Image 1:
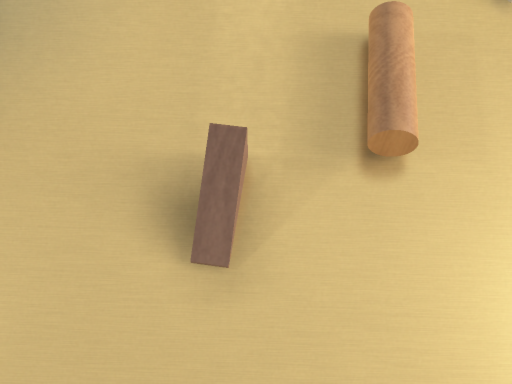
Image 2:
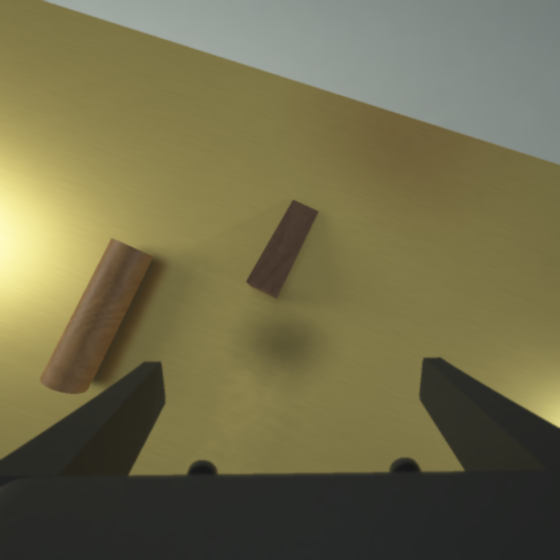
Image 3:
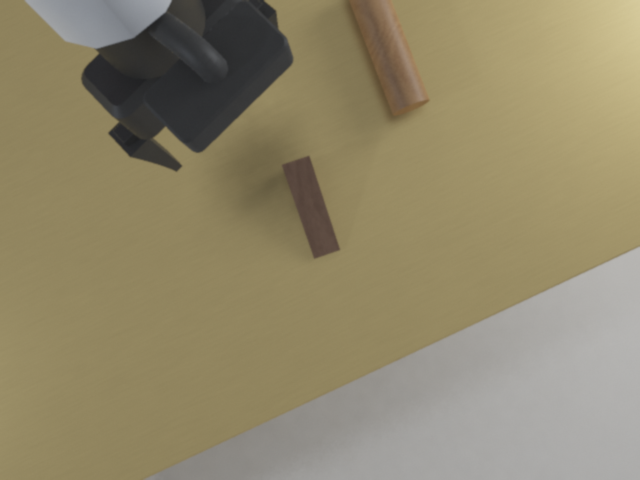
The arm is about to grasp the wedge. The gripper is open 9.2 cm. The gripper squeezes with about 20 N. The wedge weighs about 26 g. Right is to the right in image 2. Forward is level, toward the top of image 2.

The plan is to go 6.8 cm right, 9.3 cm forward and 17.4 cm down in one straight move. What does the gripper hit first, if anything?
The wedge
